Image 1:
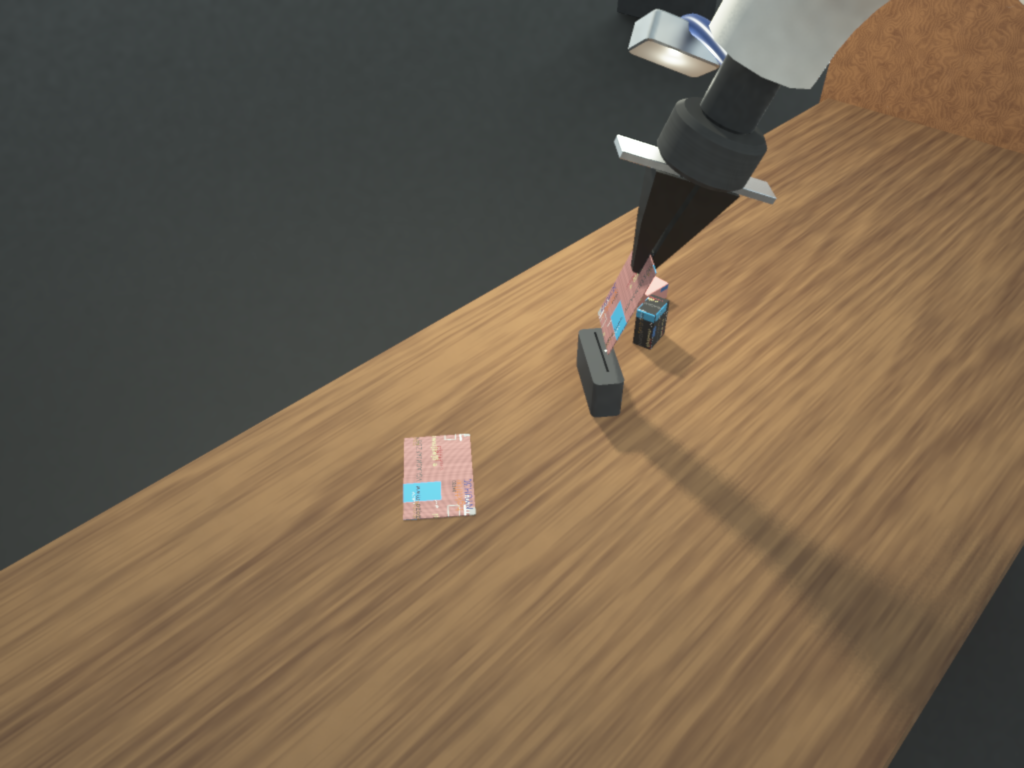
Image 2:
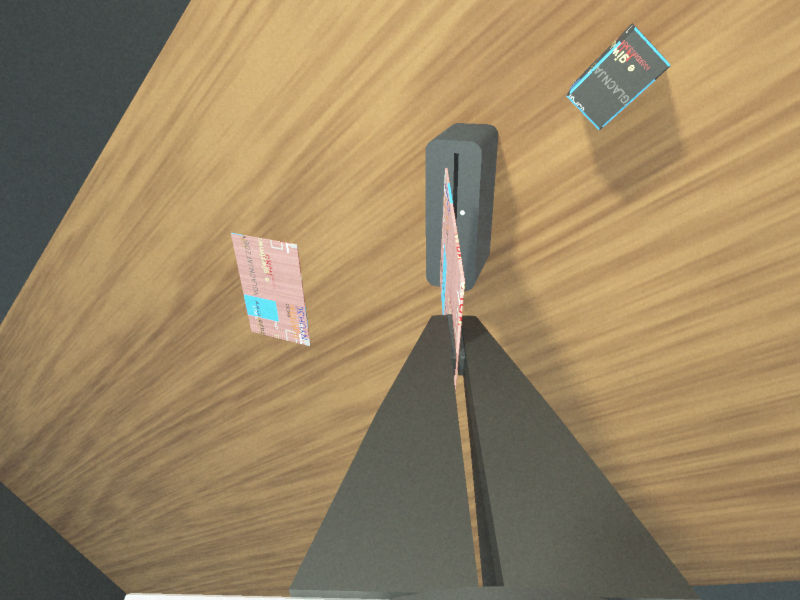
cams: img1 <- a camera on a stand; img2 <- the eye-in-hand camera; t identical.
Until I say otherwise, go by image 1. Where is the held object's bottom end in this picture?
(603, 333)
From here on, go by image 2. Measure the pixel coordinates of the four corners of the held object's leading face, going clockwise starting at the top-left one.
(444, 171), (447, 171), (441, 275), (440, 275)
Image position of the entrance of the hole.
(454, 211)
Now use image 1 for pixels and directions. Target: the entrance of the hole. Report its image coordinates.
(601, 351)
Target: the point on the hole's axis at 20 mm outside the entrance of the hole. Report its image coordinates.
(603, 332)
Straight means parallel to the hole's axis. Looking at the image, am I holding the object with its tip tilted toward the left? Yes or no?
Yes
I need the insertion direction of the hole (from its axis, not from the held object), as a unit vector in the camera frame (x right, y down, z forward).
[0.01, 0.75, 0.66]
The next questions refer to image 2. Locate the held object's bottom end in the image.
(443, 226)
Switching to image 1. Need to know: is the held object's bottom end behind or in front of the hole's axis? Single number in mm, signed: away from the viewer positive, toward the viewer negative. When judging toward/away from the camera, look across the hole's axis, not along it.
0.1
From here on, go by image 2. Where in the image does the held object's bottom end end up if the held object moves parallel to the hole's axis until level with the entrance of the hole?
(455, 211)
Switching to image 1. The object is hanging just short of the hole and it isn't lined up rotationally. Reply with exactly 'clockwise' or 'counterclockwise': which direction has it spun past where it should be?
clockwise
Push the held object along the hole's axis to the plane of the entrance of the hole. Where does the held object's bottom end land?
(601, 351)
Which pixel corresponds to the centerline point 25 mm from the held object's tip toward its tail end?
(615, 311)
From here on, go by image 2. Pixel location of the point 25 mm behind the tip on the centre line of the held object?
(446, 255)
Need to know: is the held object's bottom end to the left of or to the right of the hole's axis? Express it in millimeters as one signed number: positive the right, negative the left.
0.1
